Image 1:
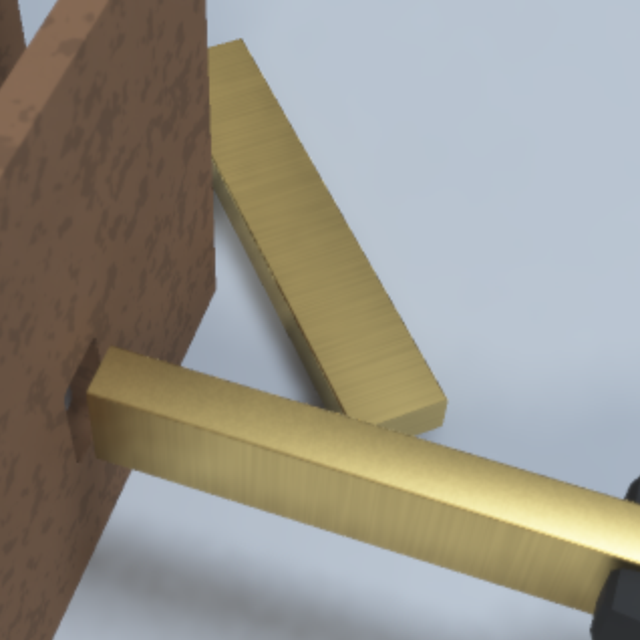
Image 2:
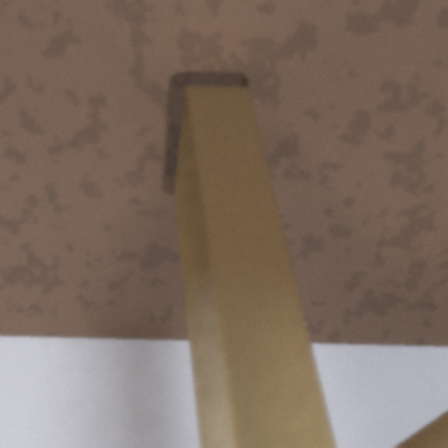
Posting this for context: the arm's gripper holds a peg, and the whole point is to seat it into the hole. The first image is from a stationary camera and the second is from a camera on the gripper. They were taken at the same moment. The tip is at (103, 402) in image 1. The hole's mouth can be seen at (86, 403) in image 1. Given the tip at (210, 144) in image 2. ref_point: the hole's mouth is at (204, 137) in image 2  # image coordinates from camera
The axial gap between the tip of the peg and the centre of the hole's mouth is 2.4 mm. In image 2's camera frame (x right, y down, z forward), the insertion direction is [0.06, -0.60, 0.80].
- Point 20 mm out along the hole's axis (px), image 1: (210, 441)
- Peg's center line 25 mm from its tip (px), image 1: (259, 450)
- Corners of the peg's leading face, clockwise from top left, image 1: (111, 343), (119, 411), (95, 459), (85, 393)
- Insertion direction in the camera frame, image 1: [-0.94, -0.28, 0.17]
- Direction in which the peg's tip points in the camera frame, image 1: [-0.95, -0.28, 0.16]
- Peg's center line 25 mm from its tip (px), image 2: (225, 232)
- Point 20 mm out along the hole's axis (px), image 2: (214, 203)
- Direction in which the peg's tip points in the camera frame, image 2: [0.05, -0.61, 0.79]
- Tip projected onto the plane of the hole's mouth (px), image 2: (209, 137)
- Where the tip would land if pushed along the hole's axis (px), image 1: (88, 398)
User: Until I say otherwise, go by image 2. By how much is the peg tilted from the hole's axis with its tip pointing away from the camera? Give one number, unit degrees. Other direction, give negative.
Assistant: -0.5
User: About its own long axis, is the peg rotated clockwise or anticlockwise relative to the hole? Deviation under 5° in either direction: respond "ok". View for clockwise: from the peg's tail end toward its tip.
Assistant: ok
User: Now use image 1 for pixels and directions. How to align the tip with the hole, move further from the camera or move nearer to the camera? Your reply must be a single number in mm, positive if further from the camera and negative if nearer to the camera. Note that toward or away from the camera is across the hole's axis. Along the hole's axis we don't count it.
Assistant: -0.2
